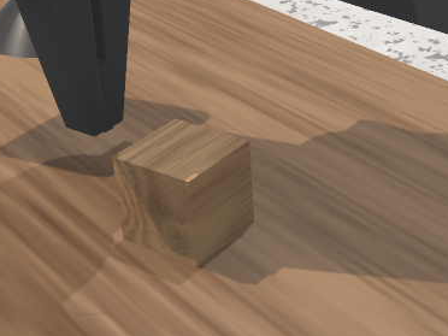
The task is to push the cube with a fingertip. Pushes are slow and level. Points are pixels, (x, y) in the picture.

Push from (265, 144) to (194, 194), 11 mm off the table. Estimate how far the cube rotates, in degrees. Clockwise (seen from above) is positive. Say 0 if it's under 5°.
0

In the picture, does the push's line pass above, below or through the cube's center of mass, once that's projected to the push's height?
Through it

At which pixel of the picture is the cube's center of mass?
(185, 190)

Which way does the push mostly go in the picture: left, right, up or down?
left
